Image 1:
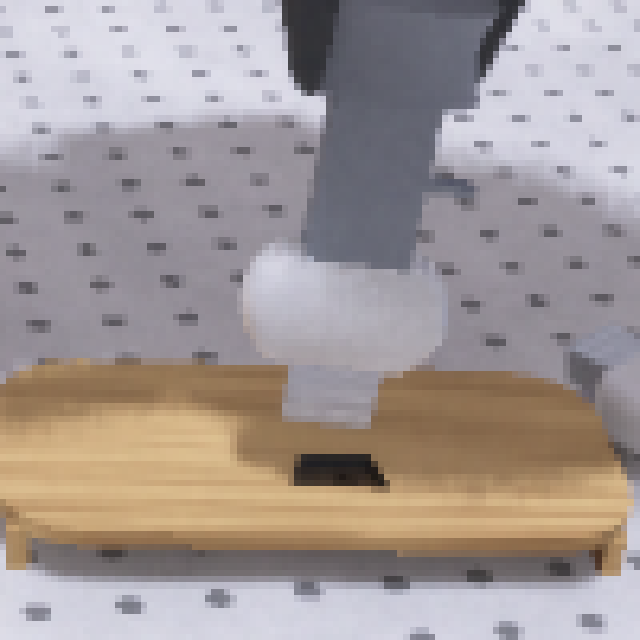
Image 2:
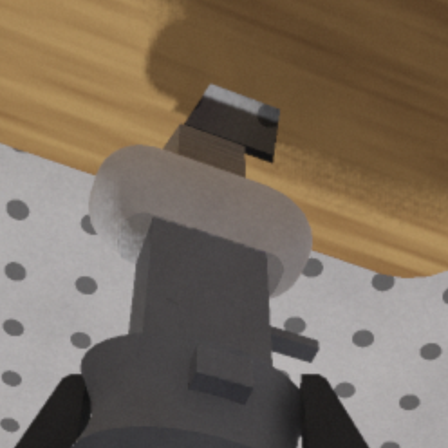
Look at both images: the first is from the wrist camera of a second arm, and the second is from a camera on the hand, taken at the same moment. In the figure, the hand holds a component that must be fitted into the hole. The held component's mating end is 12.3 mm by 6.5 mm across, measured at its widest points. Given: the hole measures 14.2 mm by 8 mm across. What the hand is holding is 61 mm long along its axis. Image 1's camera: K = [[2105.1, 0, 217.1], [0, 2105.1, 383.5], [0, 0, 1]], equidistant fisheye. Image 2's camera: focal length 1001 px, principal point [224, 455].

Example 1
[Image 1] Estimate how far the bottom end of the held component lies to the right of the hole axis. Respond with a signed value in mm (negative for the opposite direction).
-3.2

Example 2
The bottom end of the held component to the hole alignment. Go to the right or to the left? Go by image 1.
Right

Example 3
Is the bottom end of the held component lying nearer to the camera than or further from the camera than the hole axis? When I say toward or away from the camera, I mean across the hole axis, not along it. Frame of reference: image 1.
Nearer

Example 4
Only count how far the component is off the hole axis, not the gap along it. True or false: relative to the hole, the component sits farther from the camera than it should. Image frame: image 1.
False

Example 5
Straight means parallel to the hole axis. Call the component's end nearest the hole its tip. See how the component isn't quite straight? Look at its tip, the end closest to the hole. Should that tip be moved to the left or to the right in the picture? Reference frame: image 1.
Right

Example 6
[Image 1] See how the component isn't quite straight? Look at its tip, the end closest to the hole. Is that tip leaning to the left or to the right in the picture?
Left

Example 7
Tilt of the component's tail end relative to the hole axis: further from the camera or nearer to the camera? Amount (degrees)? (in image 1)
Further, 2°

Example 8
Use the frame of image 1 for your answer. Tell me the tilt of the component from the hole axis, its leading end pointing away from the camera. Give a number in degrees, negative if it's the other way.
-2
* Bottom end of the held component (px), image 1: [322, 412]
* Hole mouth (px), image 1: [337, 471]
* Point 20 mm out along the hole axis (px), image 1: [354, 347]
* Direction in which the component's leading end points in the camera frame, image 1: [-0.15, 0.85, 0.50]
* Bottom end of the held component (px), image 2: [204, 155]
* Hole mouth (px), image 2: [236, 122]
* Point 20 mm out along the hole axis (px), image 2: [225, 195]
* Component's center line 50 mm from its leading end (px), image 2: [196, 407]
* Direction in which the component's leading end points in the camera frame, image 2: [0.00, -0.70, 0.71]
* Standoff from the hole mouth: 10.2 mm
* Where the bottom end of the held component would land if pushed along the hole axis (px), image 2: [210, 119]
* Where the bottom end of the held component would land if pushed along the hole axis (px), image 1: [314, 474]
